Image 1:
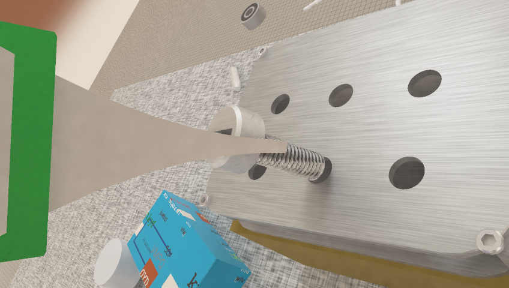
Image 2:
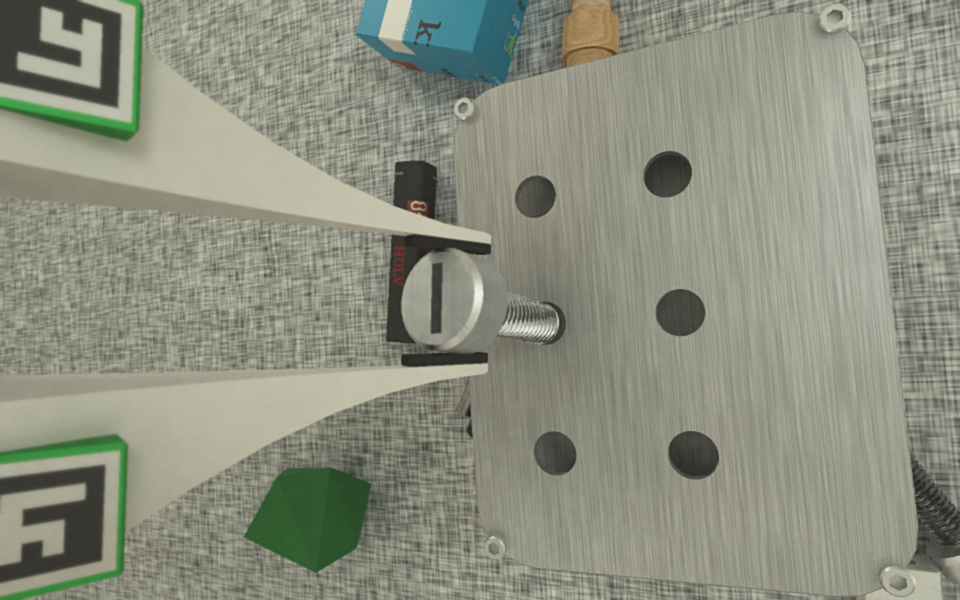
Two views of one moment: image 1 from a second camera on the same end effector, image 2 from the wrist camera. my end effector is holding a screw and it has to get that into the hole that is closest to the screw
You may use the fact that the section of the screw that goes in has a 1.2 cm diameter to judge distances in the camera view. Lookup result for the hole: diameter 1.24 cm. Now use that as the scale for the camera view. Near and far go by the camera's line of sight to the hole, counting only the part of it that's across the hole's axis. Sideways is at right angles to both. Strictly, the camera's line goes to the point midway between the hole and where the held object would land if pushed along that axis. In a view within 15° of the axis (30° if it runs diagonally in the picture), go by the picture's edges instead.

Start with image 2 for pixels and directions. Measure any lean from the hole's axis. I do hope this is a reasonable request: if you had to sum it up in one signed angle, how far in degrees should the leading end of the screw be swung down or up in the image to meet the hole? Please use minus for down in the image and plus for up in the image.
+7°
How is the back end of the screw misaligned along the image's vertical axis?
Tilted up
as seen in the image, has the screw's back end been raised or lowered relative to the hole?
it's been raised.
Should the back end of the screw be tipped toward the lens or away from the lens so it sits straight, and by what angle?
Toward the lens, 12°
